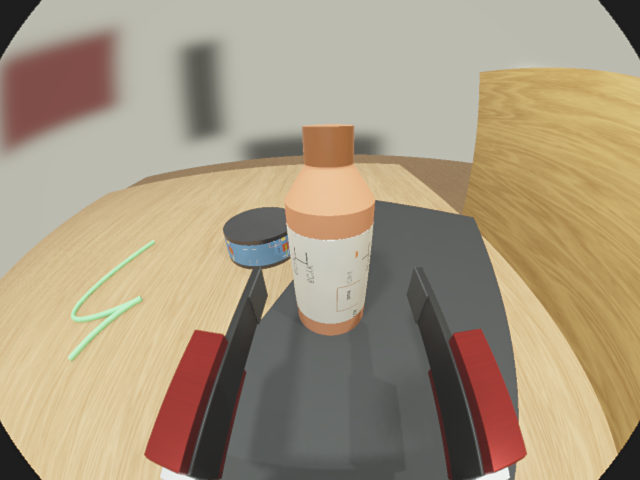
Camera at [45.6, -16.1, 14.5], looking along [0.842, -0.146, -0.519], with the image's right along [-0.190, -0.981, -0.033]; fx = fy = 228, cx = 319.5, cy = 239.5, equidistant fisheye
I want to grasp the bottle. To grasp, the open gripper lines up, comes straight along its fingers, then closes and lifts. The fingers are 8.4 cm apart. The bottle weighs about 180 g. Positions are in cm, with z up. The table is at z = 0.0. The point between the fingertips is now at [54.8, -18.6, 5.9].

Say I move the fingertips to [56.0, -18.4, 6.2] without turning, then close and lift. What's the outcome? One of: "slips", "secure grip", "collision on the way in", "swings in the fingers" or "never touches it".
slips
